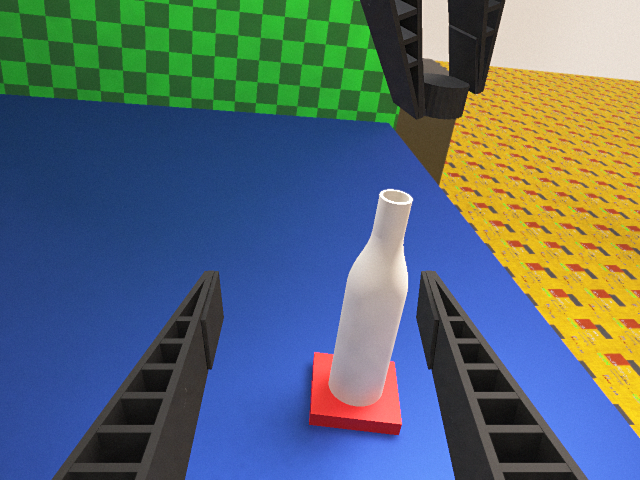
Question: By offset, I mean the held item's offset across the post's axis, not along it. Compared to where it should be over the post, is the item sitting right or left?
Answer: right

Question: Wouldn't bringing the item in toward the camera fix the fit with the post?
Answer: No

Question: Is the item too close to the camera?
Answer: Yes.
